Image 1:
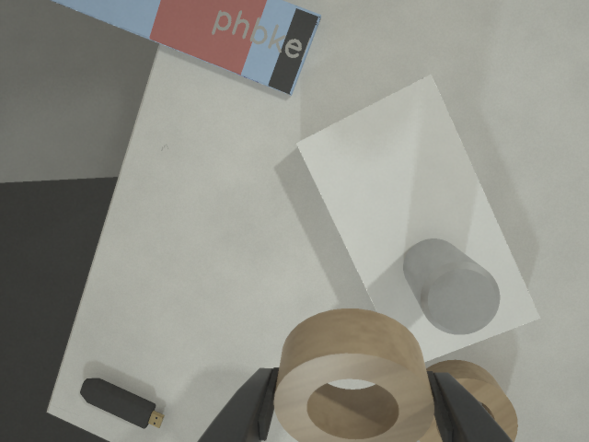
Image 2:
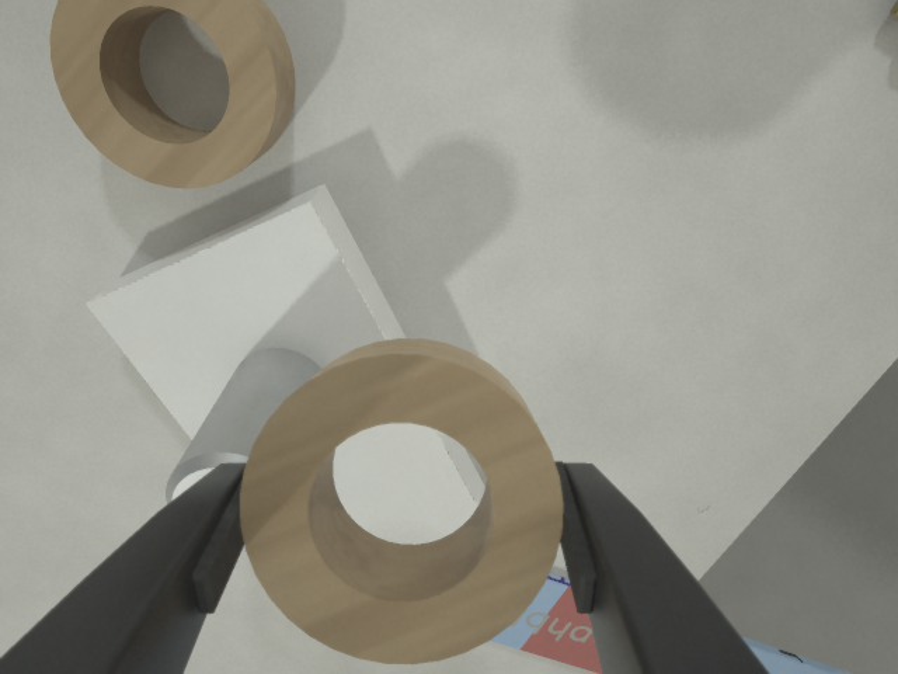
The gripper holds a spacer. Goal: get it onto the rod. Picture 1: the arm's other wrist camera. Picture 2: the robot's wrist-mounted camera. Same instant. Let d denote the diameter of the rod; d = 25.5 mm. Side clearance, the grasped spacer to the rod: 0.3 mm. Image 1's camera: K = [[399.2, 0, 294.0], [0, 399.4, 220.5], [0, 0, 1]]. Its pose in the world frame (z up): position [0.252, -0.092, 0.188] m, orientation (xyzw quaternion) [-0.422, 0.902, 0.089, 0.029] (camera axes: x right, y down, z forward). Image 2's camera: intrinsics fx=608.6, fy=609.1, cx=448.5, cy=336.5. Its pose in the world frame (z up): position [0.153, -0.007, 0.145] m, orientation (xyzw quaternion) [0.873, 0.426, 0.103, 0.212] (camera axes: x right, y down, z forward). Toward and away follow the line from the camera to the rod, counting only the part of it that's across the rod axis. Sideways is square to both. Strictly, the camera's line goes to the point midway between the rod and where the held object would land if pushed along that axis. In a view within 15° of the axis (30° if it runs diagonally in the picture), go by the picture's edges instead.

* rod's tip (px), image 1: (461, 300)
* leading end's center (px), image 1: (350, 361)
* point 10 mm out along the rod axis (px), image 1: (470, 311)
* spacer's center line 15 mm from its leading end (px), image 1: (352, 402)
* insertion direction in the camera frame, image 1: [0.13, -0.14, 0.98]
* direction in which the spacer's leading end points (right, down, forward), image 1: [0.10, -0.47, 0.88]
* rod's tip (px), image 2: (227, 511)
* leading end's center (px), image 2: (410, 470)
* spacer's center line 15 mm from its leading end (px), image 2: (402, 506)
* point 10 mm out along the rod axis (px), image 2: (210, 550)
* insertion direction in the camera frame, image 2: [0.00, -0.46, 0.89]
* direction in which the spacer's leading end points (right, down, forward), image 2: [0.01, -0.12, 0.99]
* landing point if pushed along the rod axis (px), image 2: (412, 438)
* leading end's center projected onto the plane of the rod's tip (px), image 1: (350, 349)
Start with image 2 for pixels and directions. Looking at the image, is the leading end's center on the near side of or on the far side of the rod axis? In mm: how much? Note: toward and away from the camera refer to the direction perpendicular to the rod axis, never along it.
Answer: near side, 28 mm
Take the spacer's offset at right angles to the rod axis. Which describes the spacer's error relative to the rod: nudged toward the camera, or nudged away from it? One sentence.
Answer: It's nudged toward the camera.
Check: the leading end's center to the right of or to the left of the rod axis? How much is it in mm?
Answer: right, 29 mm
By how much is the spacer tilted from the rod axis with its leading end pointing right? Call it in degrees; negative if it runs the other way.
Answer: 7
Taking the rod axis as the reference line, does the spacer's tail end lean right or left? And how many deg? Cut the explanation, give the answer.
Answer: left, 7°
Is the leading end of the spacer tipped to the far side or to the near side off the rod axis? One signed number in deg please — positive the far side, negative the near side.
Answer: 19
